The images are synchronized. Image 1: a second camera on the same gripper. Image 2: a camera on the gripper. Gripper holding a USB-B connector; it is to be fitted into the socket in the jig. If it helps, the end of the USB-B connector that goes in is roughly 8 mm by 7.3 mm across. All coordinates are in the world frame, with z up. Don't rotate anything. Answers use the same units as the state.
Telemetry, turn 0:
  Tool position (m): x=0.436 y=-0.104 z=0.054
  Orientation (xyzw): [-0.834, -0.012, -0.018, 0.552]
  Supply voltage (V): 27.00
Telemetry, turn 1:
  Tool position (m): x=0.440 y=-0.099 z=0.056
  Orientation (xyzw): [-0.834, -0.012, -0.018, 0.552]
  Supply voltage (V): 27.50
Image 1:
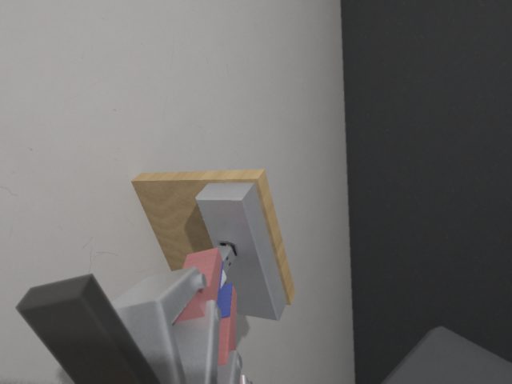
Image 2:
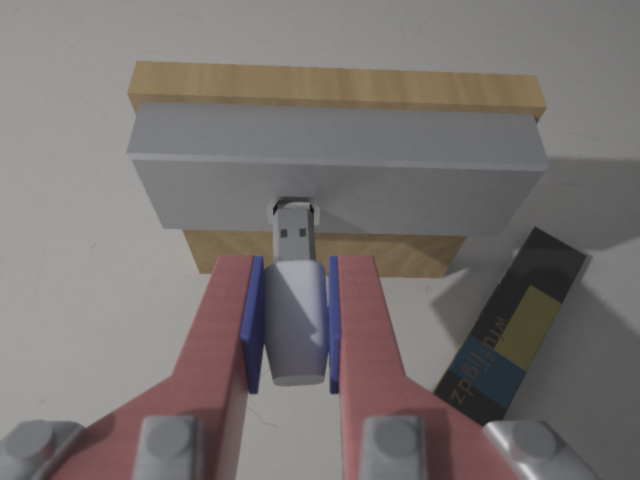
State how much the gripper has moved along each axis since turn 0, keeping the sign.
x=0.004 y=0.005 z=0.002
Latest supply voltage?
27.50 V
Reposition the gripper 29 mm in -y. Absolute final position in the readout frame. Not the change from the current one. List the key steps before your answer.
Now at x=0.440 y=-0.099 z=0.056
Move by x=0.000 y=-0.029 z=0.000
x: 0.440 + 0.000 = 0.440
y: -0.099 - 0.029 = -0.128
z: 0.056 + 0.000 = 0.056
=> x=0.440 y=-0.128 z=0.056
